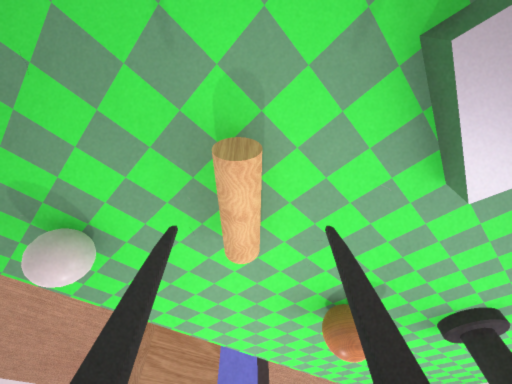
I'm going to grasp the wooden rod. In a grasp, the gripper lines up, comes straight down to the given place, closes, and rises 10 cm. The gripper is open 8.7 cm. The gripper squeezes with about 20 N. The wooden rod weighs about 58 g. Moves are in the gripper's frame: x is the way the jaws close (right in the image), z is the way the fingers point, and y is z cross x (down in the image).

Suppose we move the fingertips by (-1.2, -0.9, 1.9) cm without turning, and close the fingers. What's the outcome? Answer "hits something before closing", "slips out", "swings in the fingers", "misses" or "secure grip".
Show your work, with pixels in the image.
Open fingertips: (163, 194) and (302, 195)
Their height above the table: 4.4 cm
Way in: clear.
Between the pads: nothing. They close 1.0 cm short of it.
Answer: misses

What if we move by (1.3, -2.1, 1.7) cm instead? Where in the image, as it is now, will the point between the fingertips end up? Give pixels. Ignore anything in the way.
(273, 182)

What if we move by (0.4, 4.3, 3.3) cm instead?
(256, 233)

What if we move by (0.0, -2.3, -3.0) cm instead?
(251, 243)
